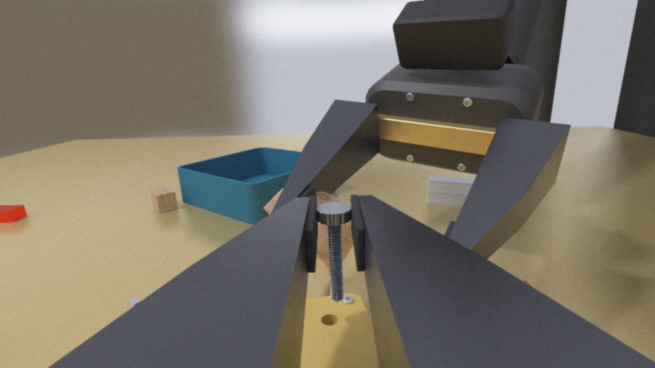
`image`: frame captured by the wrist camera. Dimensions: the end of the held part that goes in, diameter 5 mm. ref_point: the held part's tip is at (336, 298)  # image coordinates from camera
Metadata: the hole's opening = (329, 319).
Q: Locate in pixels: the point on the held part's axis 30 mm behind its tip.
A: (334, 222)
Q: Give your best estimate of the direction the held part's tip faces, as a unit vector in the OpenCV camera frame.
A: [0.04, 0.95, 0.30]
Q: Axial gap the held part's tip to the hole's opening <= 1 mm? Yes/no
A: no
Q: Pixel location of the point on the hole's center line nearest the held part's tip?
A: (328, 299)
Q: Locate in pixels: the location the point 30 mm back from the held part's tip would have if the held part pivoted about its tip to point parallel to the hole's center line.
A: (334, 222)
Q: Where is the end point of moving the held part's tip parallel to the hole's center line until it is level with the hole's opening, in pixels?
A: (337, 318)
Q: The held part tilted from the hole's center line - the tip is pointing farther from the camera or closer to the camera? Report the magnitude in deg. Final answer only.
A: 0°
